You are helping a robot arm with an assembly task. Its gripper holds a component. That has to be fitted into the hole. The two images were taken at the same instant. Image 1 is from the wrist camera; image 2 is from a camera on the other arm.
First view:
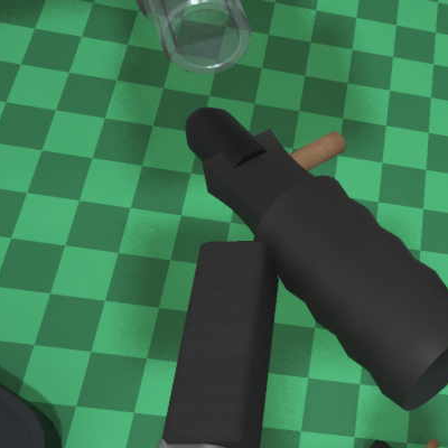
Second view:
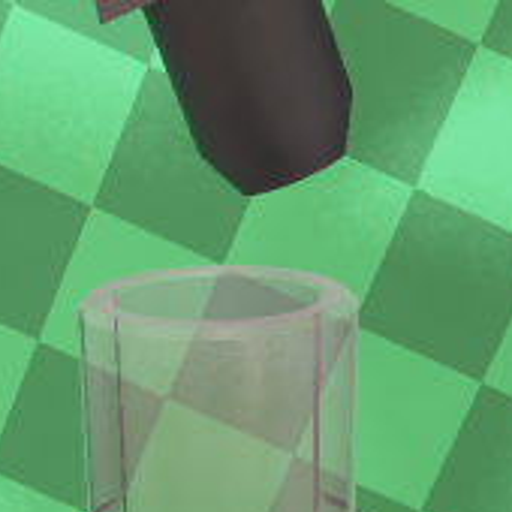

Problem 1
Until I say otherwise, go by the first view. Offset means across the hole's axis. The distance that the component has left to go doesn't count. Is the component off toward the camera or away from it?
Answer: away
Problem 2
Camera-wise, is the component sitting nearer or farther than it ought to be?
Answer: farther
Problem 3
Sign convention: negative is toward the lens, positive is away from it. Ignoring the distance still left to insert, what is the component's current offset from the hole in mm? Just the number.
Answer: 10
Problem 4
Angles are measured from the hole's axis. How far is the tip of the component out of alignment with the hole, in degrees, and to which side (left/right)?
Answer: 20.6 degrees, left
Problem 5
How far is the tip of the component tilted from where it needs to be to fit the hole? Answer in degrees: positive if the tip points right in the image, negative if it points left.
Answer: -20.6°
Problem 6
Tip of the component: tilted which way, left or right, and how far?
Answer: 20.6° to the left
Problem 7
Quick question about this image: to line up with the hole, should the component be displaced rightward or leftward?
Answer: It should be displaced rightward.
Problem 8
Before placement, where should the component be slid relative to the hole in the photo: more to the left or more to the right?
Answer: It should be slid more to the right.
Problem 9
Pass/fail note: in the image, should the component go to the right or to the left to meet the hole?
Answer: To the right
